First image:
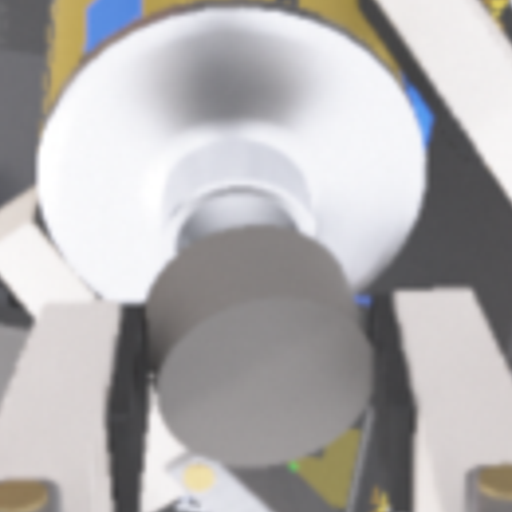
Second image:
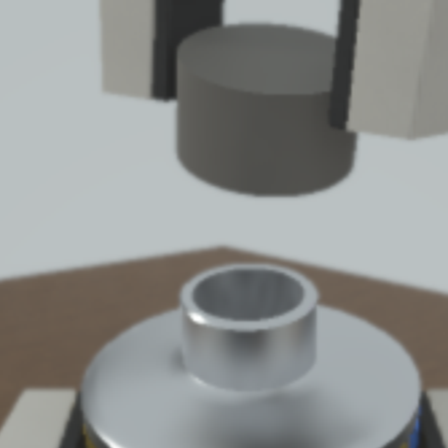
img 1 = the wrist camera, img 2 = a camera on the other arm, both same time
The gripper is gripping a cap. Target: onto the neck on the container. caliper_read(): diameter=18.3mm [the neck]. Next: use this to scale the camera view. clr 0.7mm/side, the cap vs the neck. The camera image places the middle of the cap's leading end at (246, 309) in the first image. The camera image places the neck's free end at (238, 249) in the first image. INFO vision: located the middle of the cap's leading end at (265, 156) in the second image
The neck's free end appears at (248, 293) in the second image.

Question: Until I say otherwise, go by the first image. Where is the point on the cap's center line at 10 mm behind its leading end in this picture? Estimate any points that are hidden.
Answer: (262, 370)
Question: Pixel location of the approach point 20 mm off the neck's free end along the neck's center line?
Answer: (248, 358)
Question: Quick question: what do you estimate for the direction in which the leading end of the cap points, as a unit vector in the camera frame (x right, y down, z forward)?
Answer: [-0.18, -0.66, 0.73]
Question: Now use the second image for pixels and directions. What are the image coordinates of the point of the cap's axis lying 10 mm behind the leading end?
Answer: (270, 76)
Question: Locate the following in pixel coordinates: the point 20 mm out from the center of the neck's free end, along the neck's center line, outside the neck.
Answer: (244, 144)
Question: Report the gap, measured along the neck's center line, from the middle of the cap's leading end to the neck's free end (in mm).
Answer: 17.1 mm
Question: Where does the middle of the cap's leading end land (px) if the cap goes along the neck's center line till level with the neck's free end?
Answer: (266, 280)
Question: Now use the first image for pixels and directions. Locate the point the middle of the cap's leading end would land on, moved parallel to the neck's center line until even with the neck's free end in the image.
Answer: (238, 217)
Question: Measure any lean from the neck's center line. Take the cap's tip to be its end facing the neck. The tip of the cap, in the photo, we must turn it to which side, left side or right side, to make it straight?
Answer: right
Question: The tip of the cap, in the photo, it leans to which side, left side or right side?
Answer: left
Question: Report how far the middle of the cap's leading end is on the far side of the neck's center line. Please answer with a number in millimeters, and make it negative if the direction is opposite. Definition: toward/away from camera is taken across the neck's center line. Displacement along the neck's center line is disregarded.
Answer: -4.3
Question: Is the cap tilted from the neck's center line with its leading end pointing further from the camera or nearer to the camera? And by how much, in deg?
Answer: Nearer, 1°
